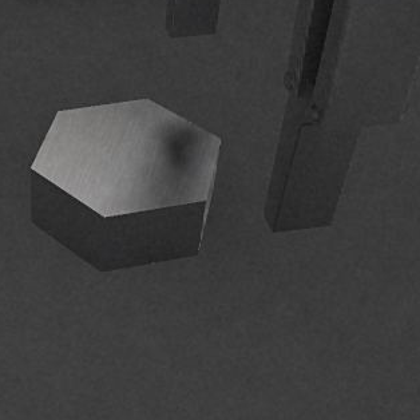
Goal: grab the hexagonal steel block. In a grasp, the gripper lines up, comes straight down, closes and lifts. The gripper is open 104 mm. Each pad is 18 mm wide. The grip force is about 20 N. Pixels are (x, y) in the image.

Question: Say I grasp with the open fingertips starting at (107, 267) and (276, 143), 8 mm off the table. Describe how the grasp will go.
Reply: It slips out of the fingers as they lift.
